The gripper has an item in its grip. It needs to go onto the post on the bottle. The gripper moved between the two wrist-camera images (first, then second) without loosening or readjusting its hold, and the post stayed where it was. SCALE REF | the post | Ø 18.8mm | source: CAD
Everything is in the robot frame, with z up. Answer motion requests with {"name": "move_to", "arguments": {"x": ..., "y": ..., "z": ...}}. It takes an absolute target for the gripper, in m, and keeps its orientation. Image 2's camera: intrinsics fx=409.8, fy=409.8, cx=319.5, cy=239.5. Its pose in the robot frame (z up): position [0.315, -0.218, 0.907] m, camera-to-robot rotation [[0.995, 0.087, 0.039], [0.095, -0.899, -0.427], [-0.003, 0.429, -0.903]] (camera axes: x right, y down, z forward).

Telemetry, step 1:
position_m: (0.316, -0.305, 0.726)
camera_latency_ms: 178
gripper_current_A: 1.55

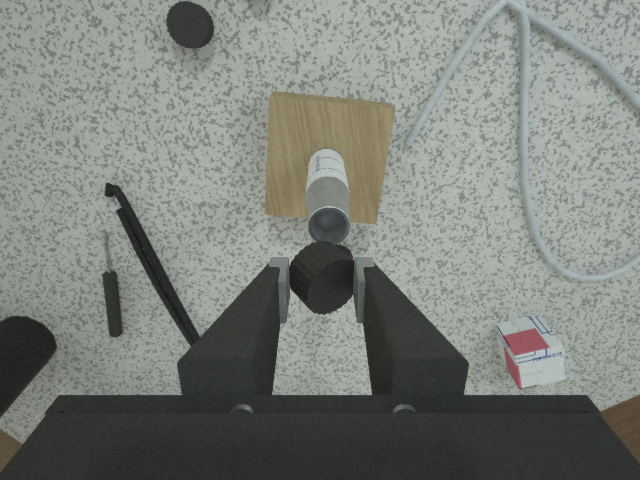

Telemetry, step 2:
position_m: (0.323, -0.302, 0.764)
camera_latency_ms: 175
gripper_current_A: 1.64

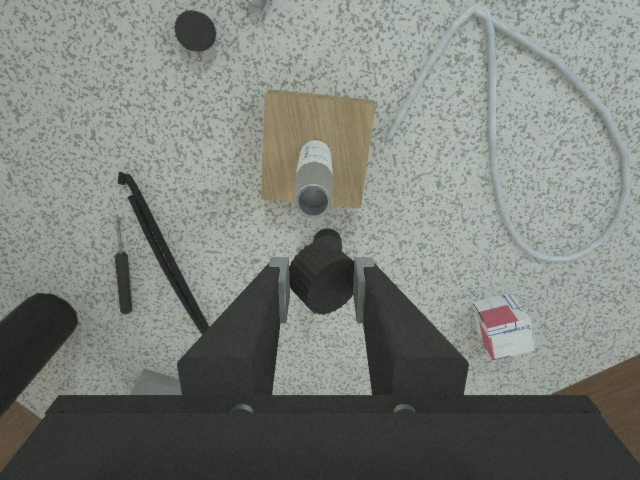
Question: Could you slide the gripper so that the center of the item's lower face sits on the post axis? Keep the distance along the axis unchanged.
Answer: {"name": "move_to", "arguments": {"x": 0.321, "y": -0.292, "z": 0.764}}
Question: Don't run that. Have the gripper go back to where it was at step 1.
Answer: {"name": "move_to", "arguments": {"x": 0.316, "y": -0.305, "z": 0.726}}
